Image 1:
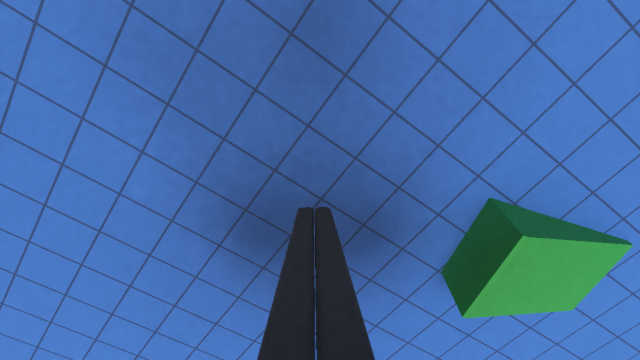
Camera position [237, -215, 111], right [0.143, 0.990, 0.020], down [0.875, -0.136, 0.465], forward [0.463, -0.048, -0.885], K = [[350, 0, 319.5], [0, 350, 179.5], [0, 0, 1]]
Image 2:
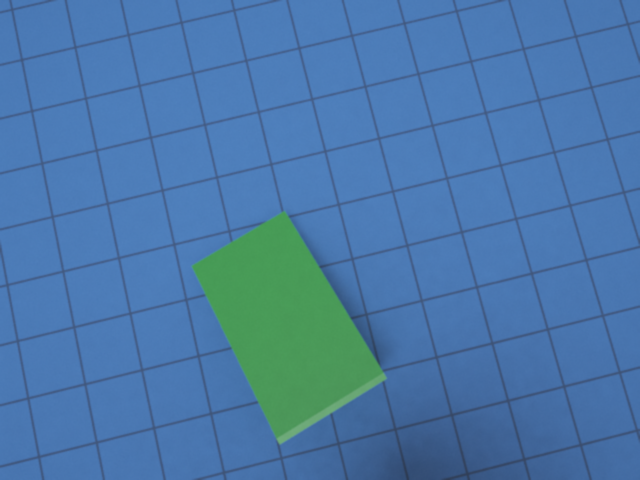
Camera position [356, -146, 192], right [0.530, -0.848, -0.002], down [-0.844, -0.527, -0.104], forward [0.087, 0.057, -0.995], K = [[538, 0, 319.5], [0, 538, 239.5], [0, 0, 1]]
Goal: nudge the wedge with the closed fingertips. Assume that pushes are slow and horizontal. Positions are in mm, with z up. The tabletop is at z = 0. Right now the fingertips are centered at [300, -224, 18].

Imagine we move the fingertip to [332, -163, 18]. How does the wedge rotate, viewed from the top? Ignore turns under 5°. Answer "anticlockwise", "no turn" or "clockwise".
no turn

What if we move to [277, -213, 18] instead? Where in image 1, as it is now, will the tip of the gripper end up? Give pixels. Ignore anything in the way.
[339, 149]

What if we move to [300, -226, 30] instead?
[306, 245]

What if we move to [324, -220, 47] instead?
[341, 349]

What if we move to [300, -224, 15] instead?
[314, 215]

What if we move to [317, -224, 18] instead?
[321, 260]

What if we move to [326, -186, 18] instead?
[432, 267]
